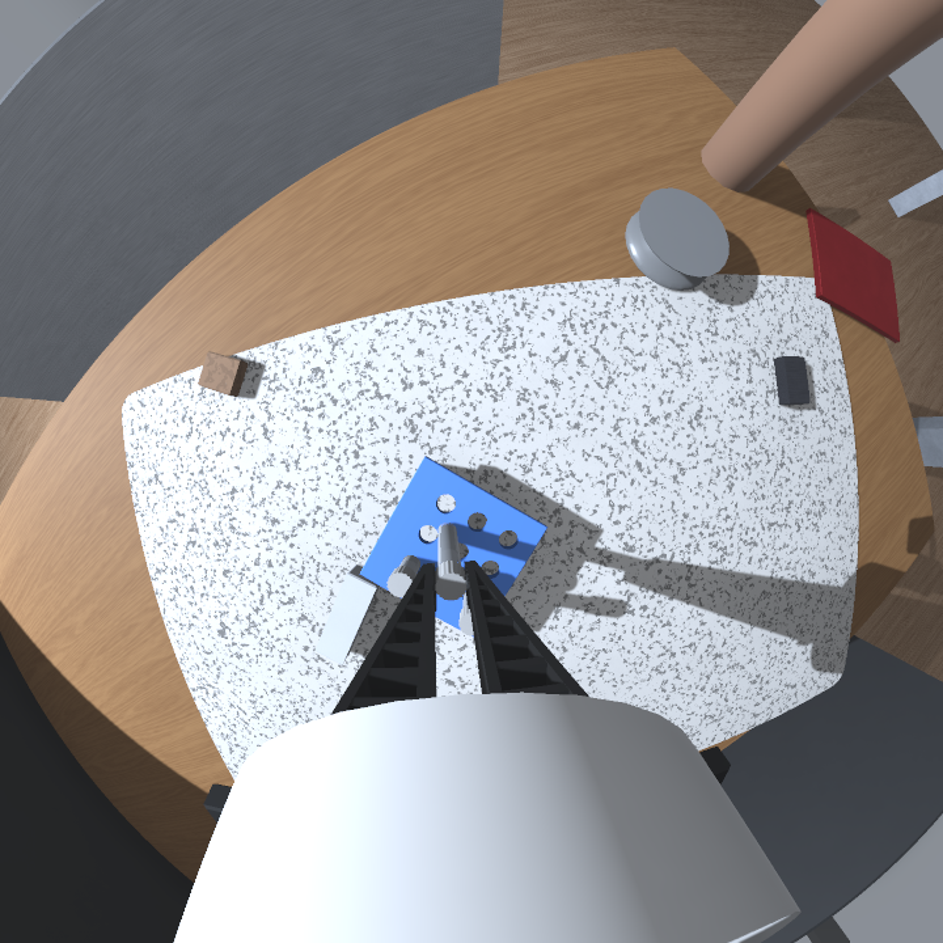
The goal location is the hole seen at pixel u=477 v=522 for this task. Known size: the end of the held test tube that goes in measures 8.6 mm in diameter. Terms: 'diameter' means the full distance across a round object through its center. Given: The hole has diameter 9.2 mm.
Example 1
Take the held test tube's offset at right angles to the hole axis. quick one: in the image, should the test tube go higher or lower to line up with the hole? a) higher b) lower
a
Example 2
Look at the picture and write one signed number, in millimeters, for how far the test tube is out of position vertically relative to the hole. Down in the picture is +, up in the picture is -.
+3.7 mm
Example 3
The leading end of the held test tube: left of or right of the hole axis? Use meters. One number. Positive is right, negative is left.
-0.0139
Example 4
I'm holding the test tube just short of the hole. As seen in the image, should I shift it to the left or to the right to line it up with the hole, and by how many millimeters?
To the right, 13.9 mm
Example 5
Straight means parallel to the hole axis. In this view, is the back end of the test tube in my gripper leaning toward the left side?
No
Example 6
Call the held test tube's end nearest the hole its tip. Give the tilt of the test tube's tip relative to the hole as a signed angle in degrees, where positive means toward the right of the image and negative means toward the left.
-5°
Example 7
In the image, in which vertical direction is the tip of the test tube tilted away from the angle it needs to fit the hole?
Up
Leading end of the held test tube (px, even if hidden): [447, 530]
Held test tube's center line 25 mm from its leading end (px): [448, 551]
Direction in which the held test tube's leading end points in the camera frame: [-0.08, -0.21, 0.97]
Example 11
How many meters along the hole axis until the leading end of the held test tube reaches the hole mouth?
Can't tell exactly when looking along the axis: probably 0.0000 to 0.0140 m. A look from the side would help.
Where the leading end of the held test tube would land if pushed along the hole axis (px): [447, 530]
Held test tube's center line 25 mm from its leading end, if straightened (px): [443, 542]
